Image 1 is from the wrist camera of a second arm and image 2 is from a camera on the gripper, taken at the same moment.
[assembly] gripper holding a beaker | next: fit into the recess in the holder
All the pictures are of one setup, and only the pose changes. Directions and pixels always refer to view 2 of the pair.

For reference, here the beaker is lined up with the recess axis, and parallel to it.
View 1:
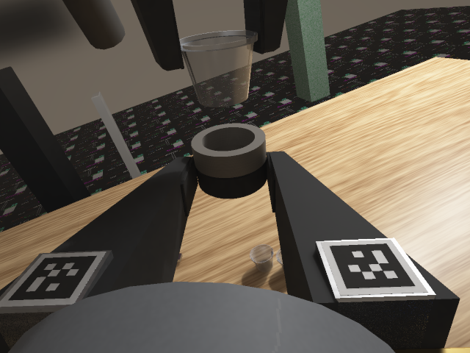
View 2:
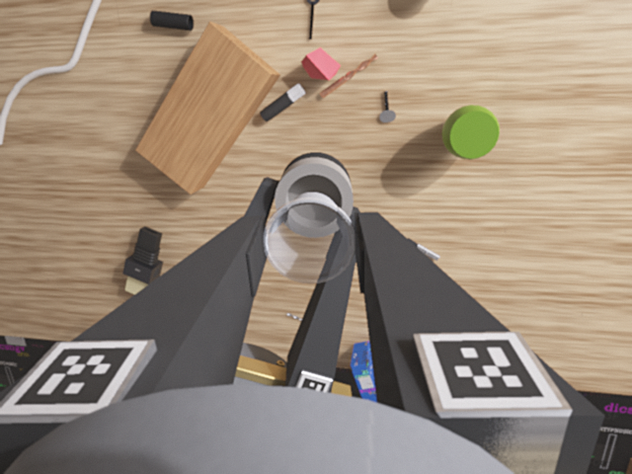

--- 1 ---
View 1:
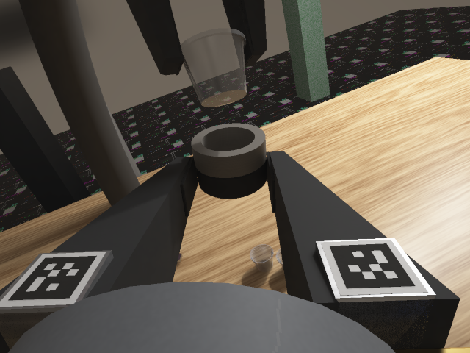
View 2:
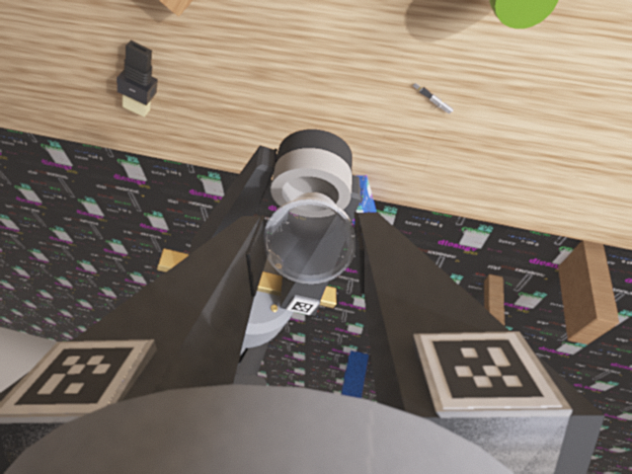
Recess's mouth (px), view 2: (310, 194)
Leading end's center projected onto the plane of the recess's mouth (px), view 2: (315, 185)

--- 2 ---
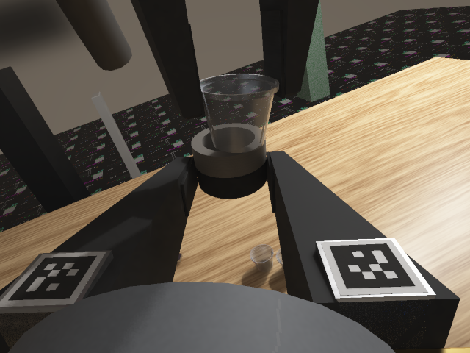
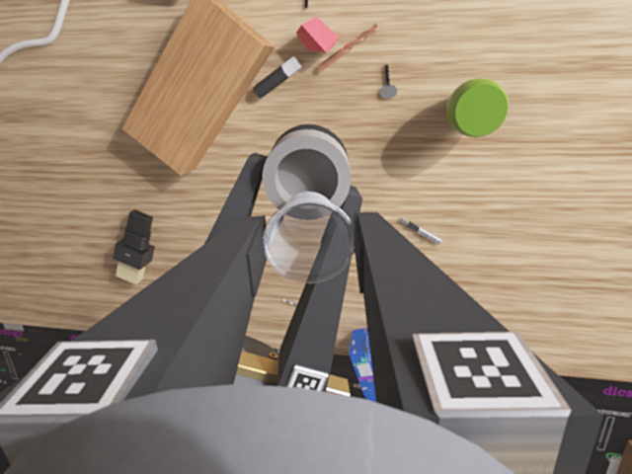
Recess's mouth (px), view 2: (306, 179)
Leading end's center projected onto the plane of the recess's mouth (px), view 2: (308, 212)

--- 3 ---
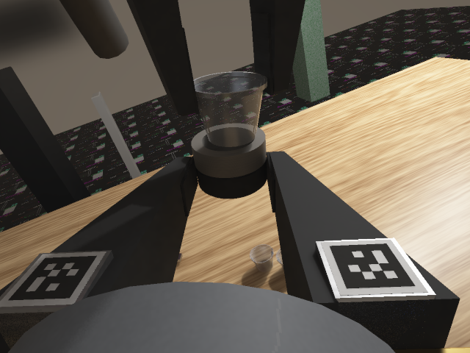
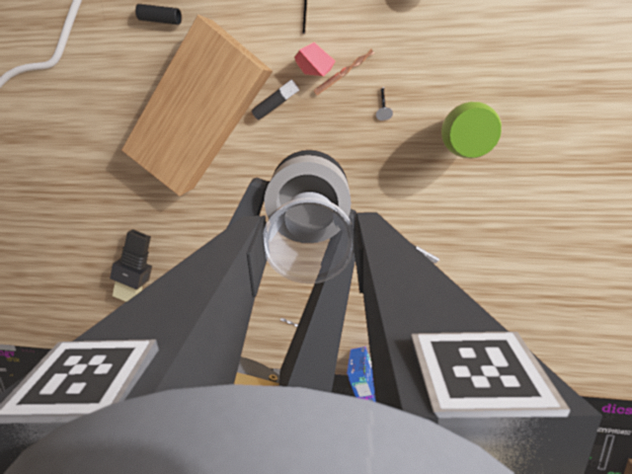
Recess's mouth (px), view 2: (307, 204)
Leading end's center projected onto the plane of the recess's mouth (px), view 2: (309, 215)
